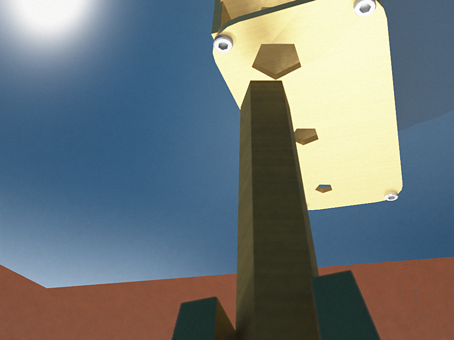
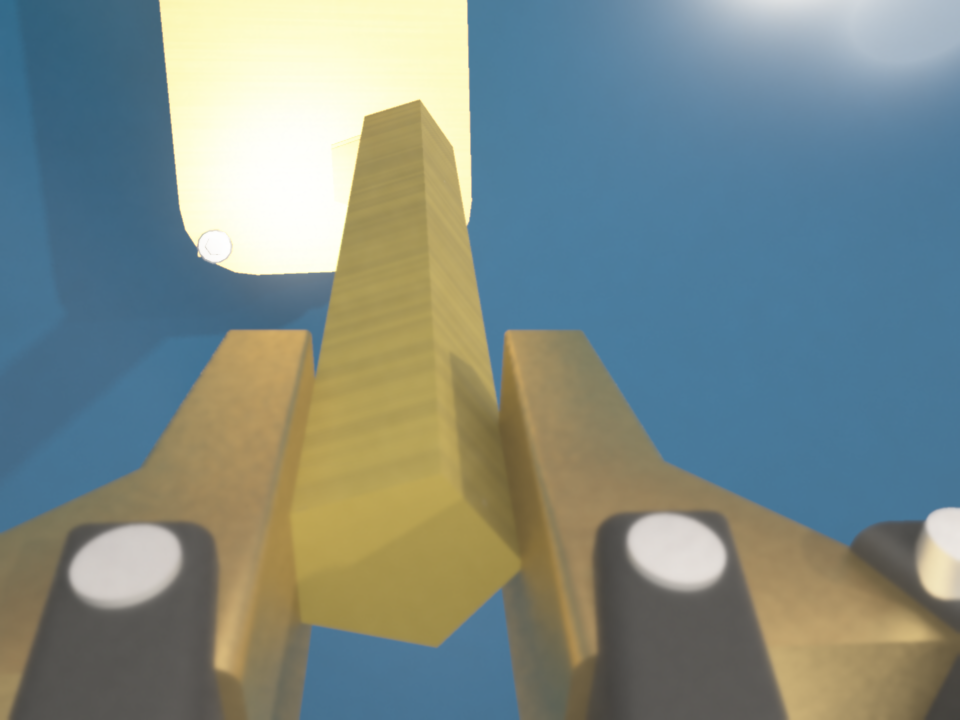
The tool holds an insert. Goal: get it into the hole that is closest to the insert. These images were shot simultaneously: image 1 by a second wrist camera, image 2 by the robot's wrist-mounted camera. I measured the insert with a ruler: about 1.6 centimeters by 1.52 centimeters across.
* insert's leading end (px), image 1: [265, 100]
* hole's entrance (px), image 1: [276, 60]
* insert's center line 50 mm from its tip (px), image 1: [273, 199]
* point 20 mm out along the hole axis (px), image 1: [277, 107]
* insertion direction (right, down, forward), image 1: [0.05, -0.83, 0.55]
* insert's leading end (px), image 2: [404, 145]
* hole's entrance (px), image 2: [370, 172]
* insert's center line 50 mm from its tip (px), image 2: [403, 265]
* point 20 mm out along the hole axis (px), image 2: [381, 169]
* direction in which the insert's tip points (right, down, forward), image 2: [-0.08, -0.52, 0.85]
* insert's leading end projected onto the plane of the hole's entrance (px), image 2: [396, 149]
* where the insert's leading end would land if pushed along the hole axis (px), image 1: [265, 73]
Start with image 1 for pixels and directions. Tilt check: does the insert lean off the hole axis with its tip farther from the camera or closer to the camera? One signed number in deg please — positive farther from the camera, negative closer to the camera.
20.6
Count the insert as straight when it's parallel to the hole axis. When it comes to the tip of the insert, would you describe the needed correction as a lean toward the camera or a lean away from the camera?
Toward
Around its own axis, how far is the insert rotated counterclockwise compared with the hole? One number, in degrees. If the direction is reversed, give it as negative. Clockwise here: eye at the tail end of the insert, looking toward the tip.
-0.8
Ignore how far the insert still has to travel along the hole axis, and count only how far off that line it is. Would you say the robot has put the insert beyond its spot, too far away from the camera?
Yes
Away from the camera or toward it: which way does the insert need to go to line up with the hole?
toward
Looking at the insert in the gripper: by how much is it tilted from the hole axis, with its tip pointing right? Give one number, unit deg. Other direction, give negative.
-2.5
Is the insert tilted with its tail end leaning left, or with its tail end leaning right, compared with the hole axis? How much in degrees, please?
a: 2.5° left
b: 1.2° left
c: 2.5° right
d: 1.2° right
c
